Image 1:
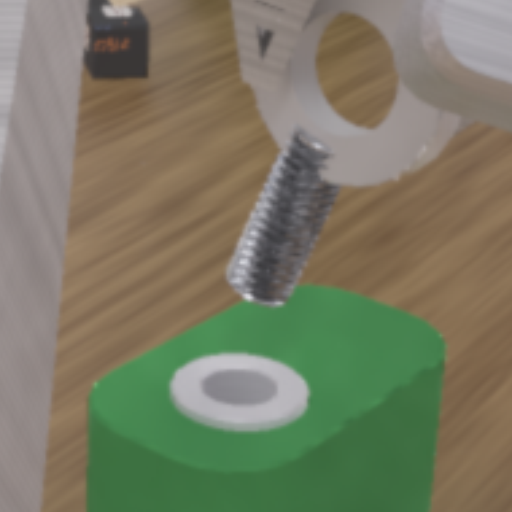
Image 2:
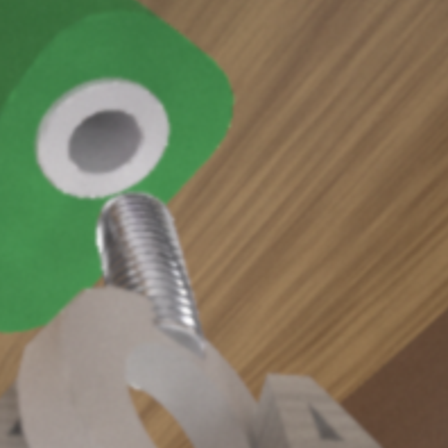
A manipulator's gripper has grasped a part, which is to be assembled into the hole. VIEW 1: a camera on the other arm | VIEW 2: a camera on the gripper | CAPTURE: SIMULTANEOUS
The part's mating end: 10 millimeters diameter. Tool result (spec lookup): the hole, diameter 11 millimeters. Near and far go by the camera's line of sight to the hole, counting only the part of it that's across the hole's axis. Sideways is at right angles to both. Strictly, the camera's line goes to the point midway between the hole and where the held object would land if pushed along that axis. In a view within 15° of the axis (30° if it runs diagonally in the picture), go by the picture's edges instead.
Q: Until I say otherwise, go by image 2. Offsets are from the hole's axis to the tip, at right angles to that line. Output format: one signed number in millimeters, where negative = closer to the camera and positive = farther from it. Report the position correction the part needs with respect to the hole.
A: -1.9
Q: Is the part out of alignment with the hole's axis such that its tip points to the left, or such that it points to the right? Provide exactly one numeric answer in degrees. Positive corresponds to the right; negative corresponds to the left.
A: +11
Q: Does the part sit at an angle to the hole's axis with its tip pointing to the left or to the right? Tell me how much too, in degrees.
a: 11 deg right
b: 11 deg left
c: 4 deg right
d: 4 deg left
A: a
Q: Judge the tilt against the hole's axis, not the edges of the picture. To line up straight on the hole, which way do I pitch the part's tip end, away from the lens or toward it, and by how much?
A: Toward the lens, 16°
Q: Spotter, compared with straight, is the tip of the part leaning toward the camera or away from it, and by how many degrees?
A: Away from the camera, 16°
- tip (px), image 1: (256, 286)
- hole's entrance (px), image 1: (239, 385)
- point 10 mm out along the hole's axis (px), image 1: (243, 322)
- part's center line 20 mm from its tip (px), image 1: (309, 172)
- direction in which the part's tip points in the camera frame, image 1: [-0.33, 0.83, 0.45]
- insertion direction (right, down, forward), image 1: [-0.03, 0.94, 0.34]
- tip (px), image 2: (134, 222)
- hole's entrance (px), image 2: (106, 143)
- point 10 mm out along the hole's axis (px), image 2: (136, 182)
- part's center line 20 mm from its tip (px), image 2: (153, 320)
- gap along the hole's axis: 14.1 mm
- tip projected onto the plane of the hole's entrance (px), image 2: (93, 164)
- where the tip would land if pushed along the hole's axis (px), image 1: (251, 374)
